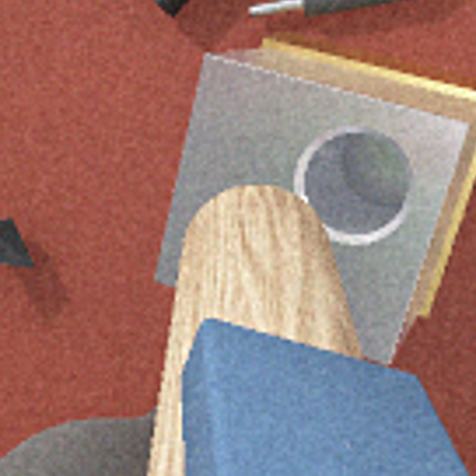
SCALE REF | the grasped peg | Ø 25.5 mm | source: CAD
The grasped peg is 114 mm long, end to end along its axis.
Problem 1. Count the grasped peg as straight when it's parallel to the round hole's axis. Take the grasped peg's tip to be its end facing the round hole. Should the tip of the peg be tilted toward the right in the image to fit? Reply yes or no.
yes
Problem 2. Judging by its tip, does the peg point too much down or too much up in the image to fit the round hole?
up
